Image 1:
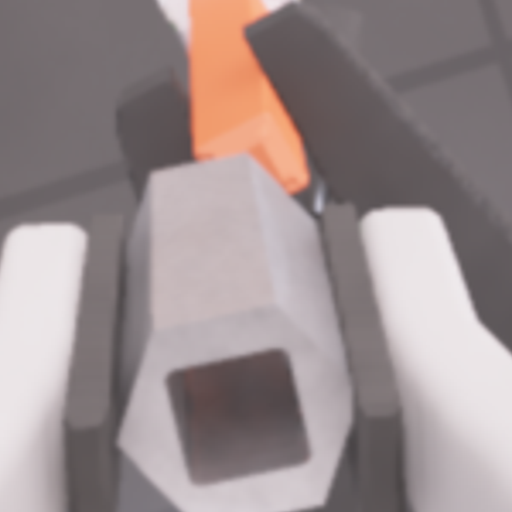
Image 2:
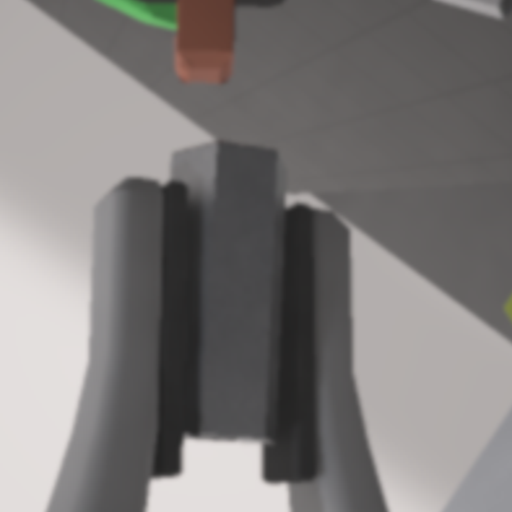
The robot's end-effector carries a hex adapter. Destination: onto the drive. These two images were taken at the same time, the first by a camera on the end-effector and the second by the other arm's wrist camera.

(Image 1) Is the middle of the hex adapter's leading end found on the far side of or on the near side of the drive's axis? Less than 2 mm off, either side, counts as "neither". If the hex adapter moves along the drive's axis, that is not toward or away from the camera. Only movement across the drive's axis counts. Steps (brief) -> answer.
Image 1: leading end at (217, 240), drive at (251, 173)
Image 2: leading end at (230, 160), drive at (204, 75)
Let g be the gap along the axis, d the offset away from image 1's camera, and s the offset to the right in image 1
s ≈ -2.8 mm
In image 1 it looks 4.2 mm out along the axis: 0.31 g + 0.95 d + 0.03 s = 4.2
In image 2 it looks 8.8 mm out along the axis: 0.91 g - 0.38 d - 0.16 s = 8.8
Solving: g = 9.7 mm, d = 1.3 mm
Final answer: neither
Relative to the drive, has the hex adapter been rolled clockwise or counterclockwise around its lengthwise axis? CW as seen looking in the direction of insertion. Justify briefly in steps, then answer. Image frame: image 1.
Across its leading end, its midline runs from (128, 260) to (307, 221)
Matched to the drive, that would run from (137, 283) to (298, 198)
So it's rolled about 16° clockwise
Final answer: Clockwise
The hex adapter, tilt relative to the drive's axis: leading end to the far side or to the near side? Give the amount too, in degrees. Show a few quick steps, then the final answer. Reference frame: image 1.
If it were straight, the hex adapter would be seen about 20° from end-on
It's seen about 18° from end-on
Its rear end leans 20 - 18 = 2° to the near side, so its leading end points to the far side
Final answer: Far side, 2°
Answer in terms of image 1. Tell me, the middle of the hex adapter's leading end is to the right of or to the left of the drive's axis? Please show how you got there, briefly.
Leading end at (217, 240), drive at (251, 173)
Gap along the axis ≈ 9.7 mm
Pushed straight on, it lands at (214, 194)
Its miss has a component of 39.2 px left
Scale that way ≈ 13.8 px/mm
Offset = 39.2 / 13.8 = 2.8 mm
Final answer: Left
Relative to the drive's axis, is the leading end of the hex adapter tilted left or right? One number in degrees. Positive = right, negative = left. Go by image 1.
-1
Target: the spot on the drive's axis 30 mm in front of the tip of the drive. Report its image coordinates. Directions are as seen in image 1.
(273, 335)
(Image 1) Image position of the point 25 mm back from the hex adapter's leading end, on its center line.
(234, 381)
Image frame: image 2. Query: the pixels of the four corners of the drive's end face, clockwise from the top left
(180, 64), (228, 66), (226, 86), (180, 84)
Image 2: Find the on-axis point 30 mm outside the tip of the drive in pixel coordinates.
(195, 344)
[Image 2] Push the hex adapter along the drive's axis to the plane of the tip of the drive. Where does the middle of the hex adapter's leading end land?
(232, 76)
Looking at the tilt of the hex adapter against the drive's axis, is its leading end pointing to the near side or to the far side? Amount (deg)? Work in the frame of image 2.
Near side, 1°
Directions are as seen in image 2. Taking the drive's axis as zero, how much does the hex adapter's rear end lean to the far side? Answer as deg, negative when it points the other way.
+1
